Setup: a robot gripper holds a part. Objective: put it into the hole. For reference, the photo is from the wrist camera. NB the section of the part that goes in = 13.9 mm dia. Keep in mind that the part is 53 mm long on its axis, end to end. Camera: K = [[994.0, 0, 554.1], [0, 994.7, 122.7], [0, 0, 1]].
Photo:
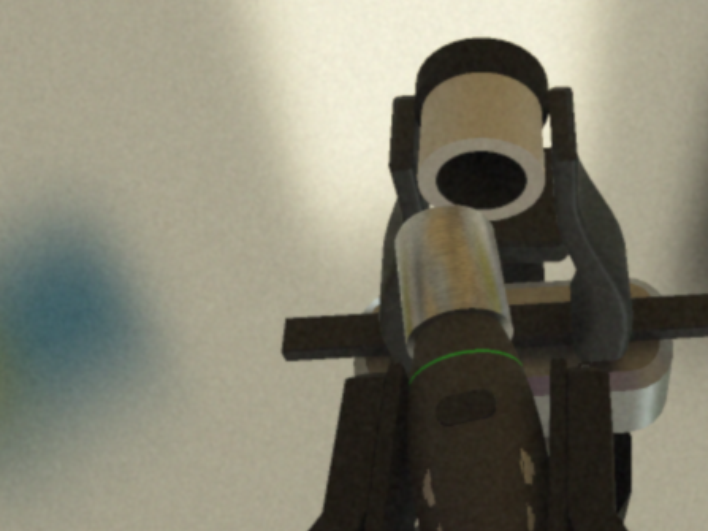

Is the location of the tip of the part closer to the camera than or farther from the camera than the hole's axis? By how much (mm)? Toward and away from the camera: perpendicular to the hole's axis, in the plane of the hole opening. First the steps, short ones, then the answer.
Tip at [444, 235], hole at [481, 181]
Gap along the axis ≈ 21.1 mm
Pushed straight in, it lands at [448, 127]
Its miss has a component of 53.1 px closer to the camera
Scale that way ≈ 4.18 px/mm
Offset = 53.1 / 4.18 = 12.7 mm
So: closer, 12.7 mm

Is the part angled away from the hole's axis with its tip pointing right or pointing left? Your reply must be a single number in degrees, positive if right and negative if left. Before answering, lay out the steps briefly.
Tip at [444, 235]
30 mm back along its center line: [474, 430]
If it were straight, that would be at [436, 434]
The difference has a component of 37.6 px right
At about 8.34 px/mm, that's 37.6 / 8.34 = 4.5 mm
Its back end leans asin(4.5 / 30) = 9° that way, so its tip points left
So: -9

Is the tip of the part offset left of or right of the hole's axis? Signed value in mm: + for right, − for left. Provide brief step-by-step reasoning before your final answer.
Tip at [444, 235], hole at [481, 181]
Gap along the axis ≈ 21.1 mm
Pushed straight in, it lands at [448, 127]
Its miss has a component of 34.2 px left
Scale that way ≈ 6.25 px/mm
Offset = 34.2 / 6.25 = 5.5 mm
So: -5.5

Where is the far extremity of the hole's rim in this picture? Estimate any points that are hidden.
[480, 209]

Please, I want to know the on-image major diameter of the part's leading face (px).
94 px

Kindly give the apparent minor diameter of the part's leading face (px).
57 px

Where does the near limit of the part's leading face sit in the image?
[444, 205]

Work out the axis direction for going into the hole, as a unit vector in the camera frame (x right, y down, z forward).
[-0.05, -0.72, 0.69]

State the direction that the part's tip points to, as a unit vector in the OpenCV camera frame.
[-0.20, -0.71, 0.68]
